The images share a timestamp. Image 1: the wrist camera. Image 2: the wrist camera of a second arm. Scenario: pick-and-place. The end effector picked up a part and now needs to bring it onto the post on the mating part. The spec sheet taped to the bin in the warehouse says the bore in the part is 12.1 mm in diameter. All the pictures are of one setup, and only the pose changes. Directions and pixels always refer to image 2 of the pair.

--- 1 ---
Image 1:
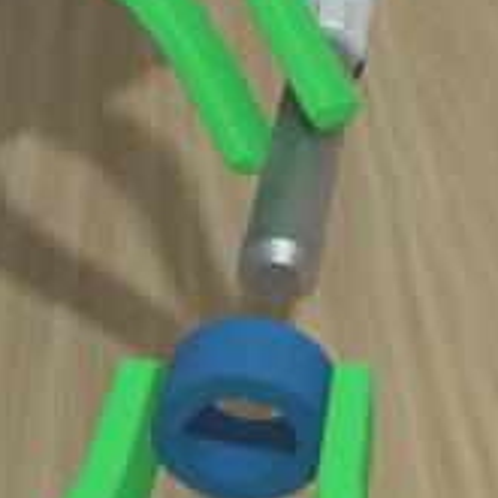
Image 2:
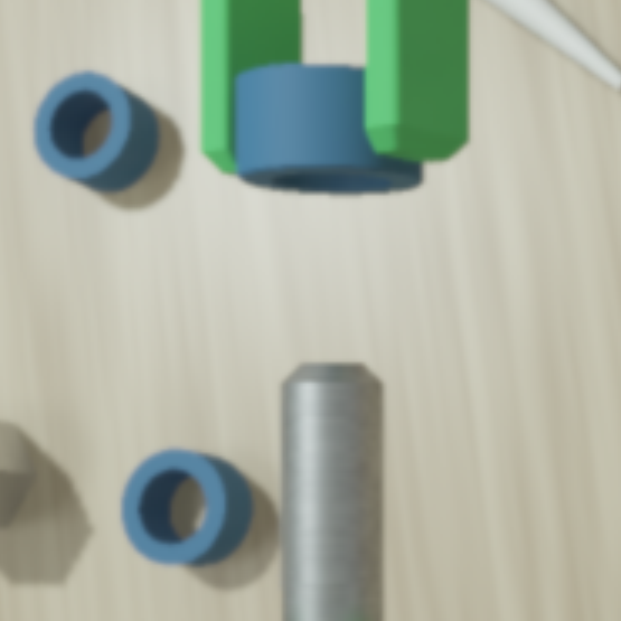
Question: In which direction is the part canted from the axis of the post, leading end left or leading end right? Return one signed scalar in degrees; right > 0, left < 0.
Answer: 0
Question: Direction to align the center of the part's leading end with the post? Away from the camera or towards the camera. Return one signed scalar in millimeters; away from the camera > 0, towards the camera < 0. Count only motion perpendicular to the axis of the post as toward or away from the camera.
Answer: 0
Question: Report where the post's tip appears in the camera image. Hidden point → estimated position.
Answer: [332, 362]
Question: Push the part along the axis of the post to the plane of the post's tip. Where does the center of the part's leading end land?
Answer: [332, 362]
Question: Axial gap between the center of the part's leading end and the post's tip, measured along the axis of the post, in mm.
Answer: 18 mm

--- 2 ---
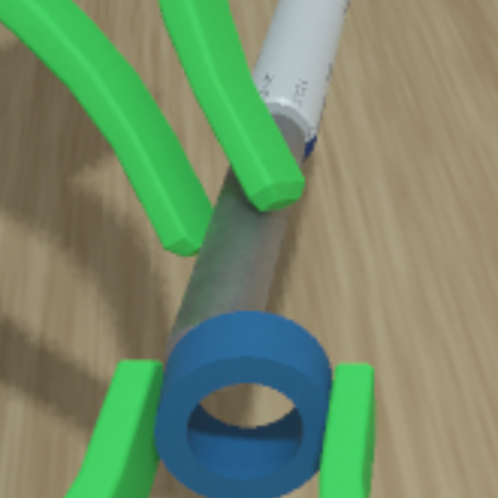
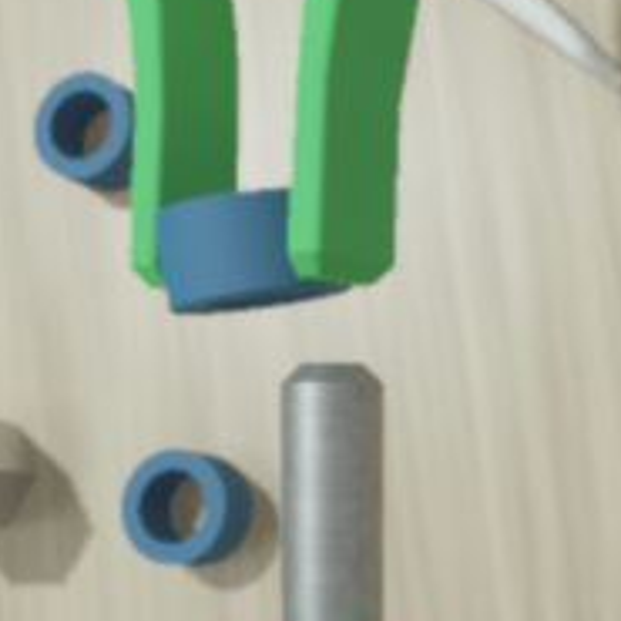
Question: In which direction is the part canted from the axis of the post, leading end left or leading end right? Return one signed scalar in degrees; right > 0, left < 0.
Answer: +9
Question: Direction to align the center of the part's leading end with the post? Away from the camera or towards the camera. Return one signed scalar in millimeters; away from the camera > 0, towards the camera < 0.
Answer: -2
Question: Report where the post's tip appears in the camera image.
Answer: [332, 362]
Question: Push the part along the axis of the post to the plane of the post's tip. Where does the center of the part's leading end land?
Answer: [263, 363]
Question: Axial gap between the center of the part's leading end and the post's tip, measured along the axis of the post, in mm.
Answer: 6 mm

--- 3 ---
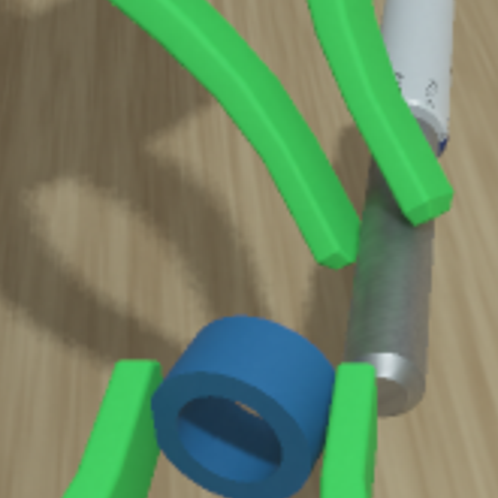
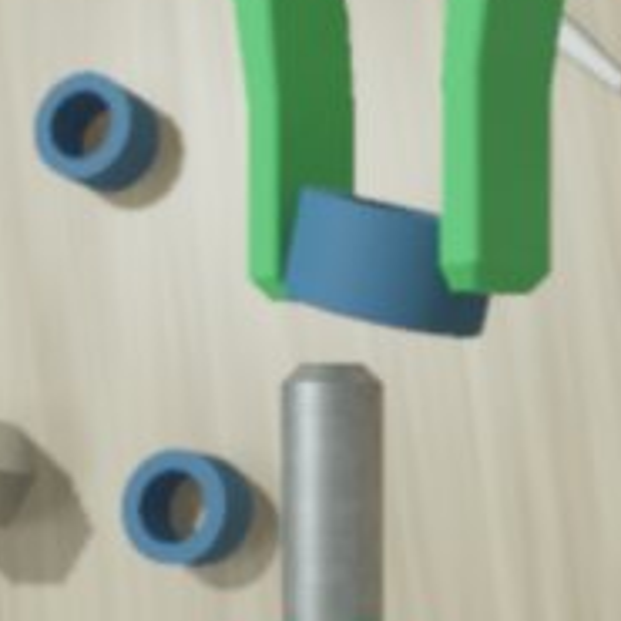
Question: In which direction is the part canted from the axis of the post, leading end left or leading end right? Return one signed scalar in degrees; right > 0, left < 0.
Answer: -12
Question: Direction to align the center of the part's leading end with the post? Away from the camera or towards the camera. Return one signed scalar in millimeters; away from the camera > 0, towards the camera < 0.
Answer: +13
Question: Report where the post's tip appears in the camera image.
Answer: [332, 362]
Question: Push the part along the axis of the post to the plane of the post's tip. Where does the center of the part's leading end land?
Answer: [383, 358]
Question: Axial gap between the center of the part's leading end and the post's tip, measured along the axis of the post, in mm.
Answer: 4 mm

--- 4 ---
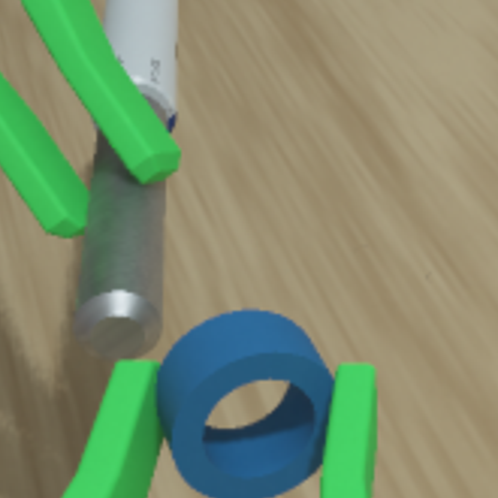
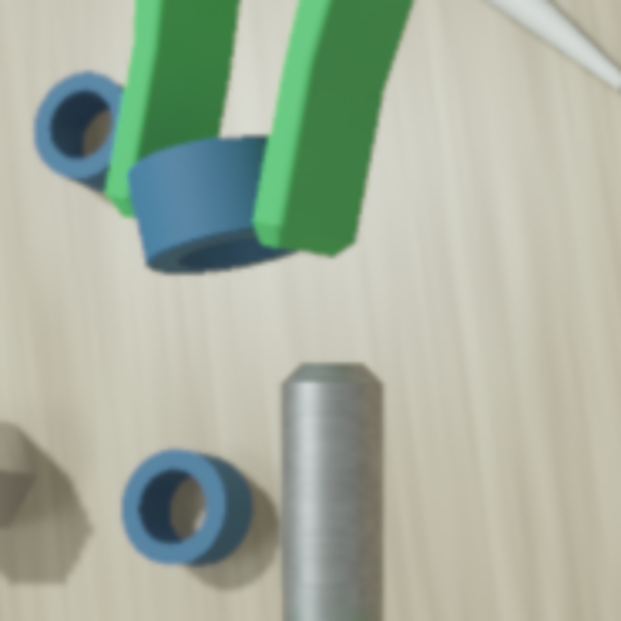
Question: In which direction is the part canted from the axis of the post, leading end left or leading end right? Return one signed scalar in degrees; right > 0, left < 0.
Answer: +12
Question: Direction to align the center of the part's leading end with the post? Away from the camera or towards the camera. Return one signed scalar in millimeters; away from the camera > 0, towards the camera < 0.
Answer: -9
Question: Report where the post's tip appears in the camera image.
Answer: [332, 362]
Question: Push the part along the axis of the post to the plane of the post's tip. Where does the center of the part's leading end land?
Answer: [235, 364]
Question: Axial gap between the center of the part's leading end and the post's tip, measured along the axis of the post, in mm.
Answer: 12 mm

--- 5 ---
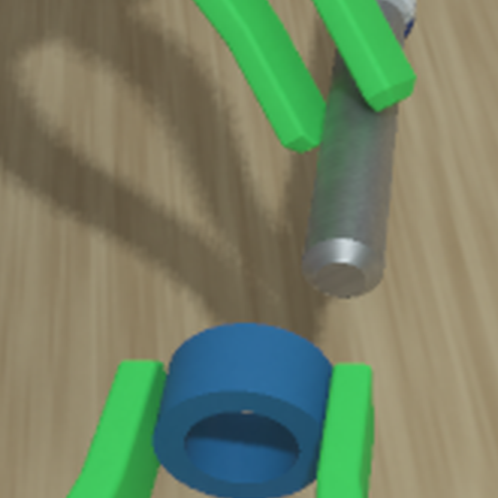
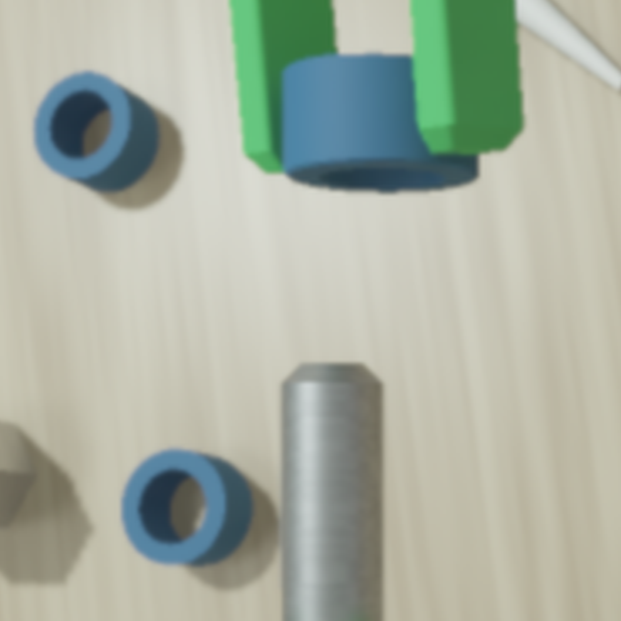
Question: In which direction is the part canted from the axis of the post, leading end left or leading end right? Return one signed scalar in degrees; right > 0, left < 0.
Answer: +1
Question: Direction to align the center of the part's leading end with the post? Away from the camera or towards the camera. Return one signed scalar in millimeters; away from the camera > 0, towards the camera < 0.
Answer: +7
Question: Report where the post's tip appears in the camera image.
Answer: [332, 362]
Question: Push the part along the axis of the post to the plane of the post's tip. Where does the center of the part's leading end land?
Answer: [383, 360]
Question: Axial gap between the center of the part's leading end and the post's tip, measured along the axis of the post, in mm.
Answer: 17 mm
